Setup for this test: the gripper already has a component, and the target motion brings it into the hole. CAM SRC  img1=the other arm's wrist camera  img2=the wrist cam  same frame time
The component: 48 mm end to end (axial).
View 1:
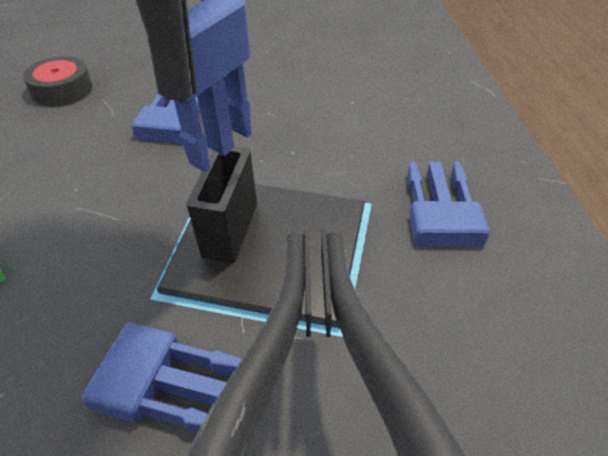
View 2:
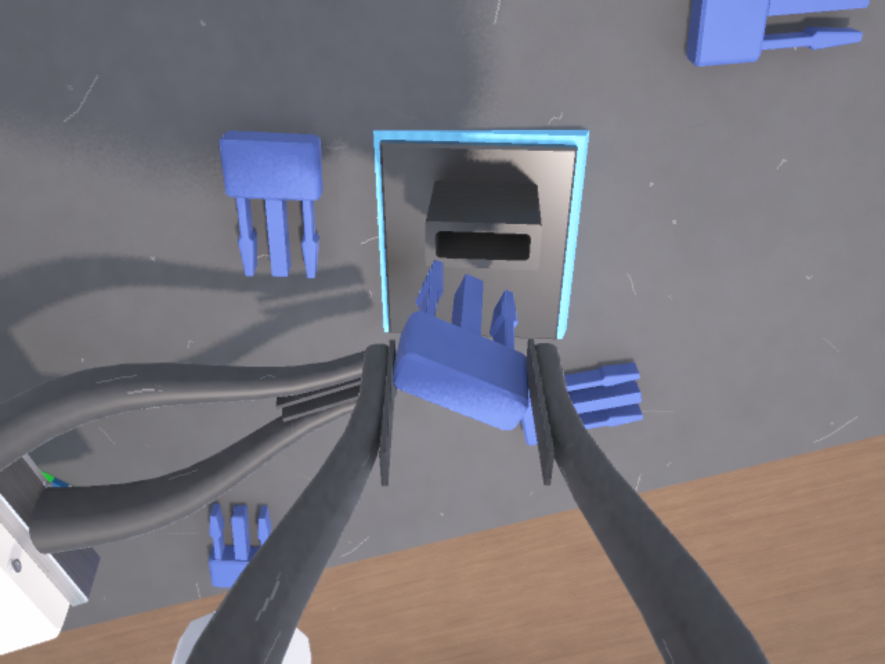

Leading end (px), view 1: [221, 148]
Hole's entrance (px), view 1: [219, 175]
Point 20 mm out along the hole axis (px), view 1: [211, 134]
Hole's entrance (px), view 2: [482, 246]
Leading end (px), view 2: [468, 287]
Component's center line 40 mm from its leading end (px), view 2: [461, 374]
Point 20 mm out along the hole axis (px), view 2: [480, 279]
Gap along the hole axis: 17.0 mm
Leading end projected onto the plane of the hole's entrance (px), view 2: [471, 258]
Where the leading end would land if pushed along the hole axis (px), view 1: [227, 183]
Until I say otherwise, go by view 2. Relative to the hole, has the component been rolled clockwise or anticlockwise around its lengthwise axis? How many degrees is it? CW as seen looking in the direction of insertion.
Clockwise, 23.7 degrees
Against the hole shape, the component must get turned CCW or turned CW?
CCW
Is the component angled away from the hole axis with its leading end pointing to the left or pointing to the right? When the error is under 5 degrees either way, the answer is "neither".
neither
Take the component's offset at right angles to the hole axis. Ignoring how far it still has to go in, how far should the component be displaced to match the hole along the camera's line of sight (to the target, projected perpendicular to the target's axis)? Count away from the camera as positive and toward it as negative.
-4.2 mm
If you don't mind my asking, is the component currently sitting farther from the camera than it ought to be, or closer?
farther
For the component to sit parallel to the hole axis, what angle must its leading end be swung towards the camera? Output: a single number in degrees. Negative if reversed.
0.0
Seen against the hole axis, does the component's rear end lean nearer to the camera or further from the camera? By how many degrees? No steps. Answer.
0.0 degrees
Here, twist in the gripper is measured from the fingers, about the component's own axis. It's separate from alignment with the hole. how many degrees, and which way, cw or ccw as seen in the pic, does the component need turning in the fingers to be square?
23.8° ccw
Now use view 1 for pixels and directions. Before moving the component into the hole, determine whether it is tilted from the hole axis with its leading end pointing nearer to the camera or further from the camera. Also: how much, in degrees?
0.0 degrees
